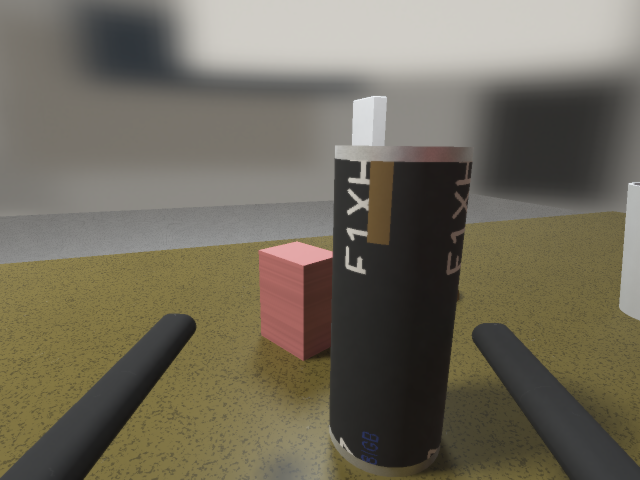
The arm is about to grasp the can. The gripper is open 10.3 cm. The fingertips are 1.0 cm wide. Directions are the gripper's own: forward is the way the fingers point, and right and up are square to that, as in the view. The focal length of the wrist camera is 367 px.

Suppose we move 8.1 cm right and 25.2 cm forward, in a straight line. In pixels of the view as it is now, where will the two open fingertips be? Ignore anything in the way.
(362, 212) and (463, 214)

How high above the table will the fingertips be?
6.7 cm

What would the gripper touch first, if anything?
The stepped block

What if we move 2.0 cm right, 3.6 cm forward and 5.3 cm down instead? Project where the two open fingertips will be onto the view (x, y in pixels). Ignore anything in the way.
(268, 386) and (472, 394)

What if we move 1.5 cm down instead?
(200, 359) and (466, 368)
